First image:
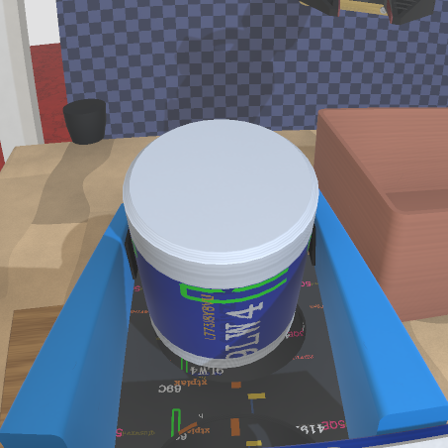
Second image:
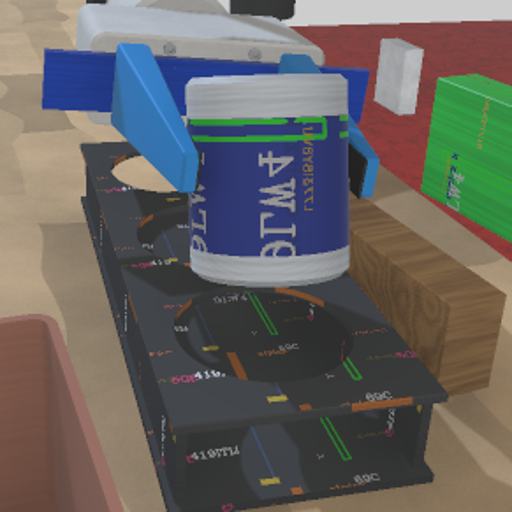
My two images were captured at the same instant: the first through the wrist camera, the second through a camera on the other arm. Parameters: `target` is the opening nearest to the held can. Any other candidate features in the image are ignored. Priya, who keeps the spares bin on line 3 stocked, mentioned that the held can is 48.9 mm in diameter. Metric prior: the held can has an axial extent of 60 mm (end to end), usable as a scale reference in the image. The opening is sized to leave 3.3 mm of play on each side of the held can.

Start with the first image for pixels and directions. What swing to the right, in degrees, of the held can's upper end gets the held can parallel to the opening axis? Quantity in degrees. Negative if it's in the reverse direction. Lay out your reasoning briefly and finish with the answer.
Leading end at [221, 303]
50 mm back along its center line: [220, 204]
If it were straight, that would be at [220, 170]
The difference has a component of 0.8 px to the right
At about 3.7 px/mm, that's 0.8 / 3.7 = 0.2 mm
Its upper end leans asin(0.2 / 50) = 0° that way
So: 0
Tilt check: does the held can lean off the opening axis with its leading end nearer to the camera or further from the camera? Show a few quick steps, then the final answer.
If it were straight, the held can would be seen about 48° from end-on
It's seen about 31° from end-on
Its upper end leans 48 - 31 = 17° nearer to the camera, so its leading end points further from the camera
So: Further
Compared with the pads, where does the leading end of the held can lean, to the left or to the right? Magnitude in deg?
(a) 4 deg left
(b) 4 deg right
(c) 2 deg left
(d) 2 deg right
a
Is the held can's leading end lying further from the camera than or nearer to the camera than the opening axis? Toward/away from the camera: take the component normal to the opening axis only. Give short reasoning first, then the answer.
The first image: leading end at [221, 303], opening at [230, 323]
The second image: leading end at [269, 270], opening at [263, 328]
Let g be the gap along the axis, d the offset away from the first image's camera, and s the offset to the right in the first image
s ≈ -2.9 mm
In the first image it looks 6.7 mm out along the axis: 0.71 g + 0.7 d + 0.01 s = 6.7
In the second image it looks 17.9 mm out along the axis: 0.85 g - 0.5 d - 0.16 s = 17.9
Solving: g = 16.4 mm, d = -7.0 mm
So: Nearer
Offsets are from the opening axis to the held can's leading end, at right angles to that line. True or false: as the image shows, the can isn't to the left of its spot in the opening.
False
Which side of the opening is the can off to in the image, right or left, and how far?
Left, 2.9 mm
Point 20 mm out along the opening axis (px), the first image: [230, 281]
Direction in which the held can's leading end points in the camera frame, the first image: [-0.01, 0.63, 0.77]
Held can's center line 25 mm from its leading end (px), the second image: [268, 191]
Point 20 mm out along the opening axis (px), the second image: [267, 271]
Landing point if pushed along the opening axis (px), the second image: [266, 316]
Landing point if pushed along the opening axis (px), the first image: [222, 337]
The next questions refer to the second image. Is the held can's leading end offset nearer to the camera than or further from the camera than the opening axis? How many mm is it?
Further, 7.6 mm
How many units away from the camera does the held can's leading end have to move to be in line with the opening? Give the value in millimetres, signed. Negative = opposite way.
-7.6
